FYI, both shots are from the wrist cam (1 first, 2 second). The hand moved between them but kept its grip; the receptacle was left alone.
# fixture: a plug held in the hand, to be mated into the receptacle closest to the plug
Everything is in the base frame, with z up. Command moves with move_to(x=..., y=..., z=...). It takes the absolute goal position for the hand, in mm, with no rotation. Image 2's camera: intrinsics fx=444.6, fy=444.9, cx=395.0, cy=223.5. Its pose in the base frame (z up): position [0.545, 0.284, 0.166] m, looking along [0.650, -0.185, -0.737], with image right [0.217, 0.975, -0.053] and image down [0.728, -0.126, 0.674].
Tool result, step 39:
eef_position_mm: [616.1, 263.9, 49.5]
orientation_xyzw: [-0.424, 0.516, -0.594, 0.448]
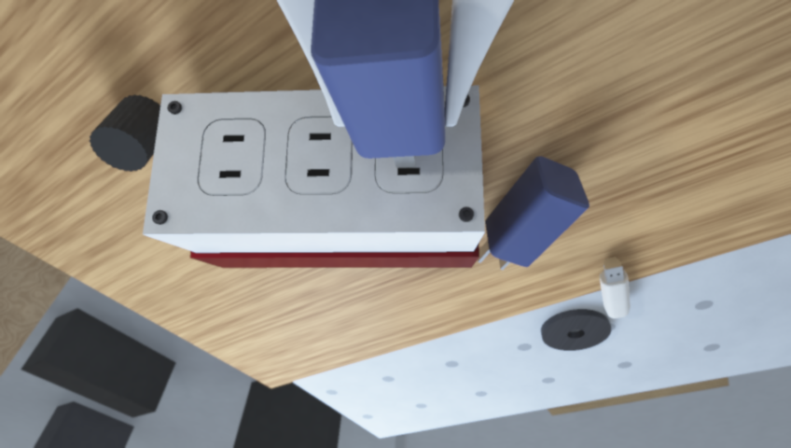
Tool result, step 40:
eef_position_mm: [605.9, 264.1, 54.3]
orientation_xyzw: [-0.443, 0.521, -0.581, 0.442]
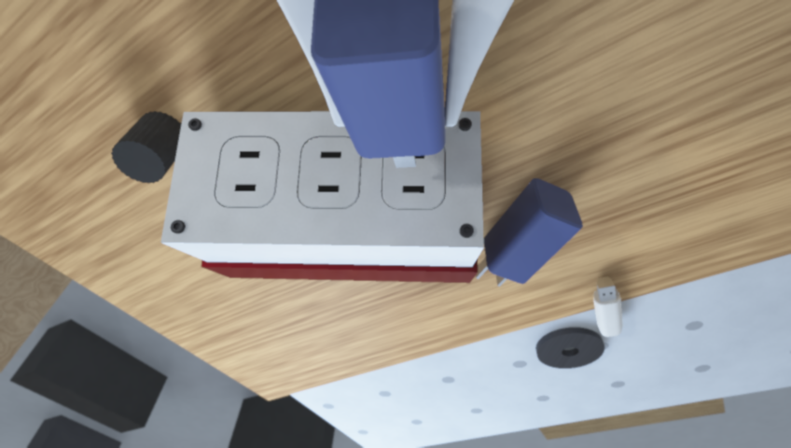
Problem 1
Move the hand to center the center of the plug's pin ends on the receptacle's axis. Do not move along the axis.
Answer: move_to(x=607.9, y=266.0, z=56.9)
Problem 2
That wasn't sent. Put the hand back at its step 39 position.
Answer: move_to(x=616.1, y=263.9, z=49.5)
